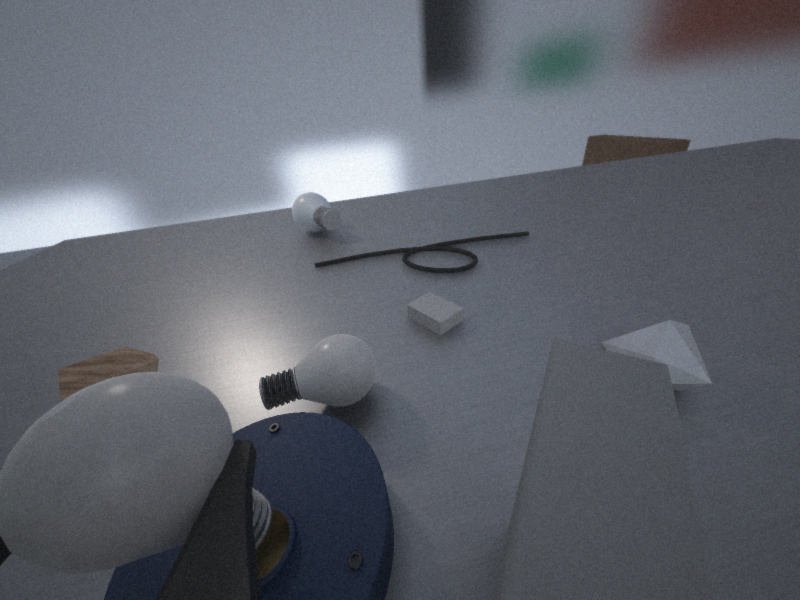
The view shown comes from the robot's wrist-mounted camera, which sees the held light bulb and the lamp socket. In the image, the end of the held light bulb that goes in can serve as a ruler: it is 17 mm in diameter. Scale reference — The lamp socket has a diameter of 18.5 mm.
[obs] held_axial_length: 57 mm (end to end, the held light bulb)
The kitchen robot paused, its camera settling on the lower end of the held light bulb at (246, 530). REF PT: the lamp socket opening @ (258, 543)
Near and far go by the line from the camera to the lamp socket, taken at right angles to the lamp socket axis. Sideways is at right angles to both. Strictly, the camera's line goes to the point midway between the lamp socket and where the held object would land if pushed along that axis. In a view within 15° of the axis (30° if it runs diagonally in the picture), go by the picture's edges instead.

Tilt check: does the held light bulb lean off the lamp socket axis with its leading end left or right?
Right
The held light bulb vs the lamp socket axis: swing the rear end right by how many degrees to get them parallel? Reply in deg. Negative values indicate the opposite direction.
9.4
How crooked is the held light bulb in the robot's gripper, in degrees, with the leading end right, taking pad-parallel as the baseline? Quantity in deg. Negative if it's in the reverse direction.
21.5
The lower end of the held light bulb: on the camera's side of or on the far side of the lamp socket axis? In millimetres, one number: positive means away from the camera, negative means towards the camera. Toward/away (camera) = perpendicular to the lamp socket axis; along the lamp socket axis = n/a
-1
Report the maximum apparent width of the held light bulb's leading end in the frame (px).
75
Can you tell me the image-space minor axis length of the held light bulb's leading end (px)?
37
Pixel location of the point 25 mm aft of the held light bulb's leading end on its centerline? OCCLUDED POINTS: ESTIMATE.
(181, 488)
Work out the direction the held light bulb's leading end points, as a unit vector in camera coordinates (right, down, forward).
[0.37, 0.79, 0.50]
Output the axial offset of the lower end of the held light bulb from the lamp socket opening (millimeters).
12
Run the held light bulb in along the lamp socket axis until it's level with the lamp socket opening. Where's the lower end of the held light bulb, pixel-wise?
(259, 546)
